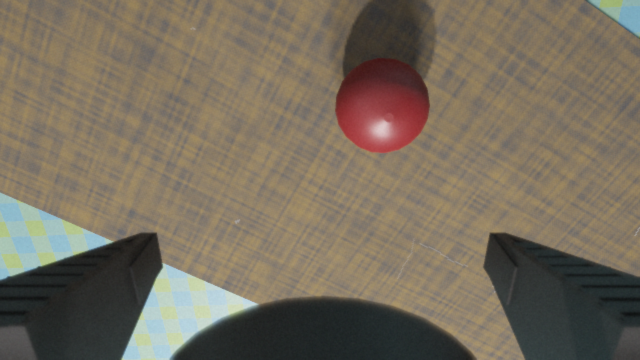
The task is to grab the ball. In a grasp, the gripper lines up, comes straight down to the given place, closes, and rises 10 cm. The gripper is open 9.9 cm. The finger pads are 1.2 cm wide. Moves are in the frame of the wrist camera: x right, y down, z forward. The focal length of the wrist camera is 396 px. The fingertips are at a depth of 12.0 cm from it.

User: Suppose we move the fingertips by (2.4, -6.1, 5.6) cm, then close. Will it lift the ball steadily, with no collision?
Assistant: Yes

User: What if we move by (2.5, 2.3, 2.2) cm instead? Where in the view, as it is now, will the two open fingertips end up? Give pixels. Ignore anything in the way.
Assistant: (254, 302) and (529, 302)

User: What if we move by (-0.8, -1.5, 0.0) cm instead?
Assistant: (134, 202) and (460, 201)
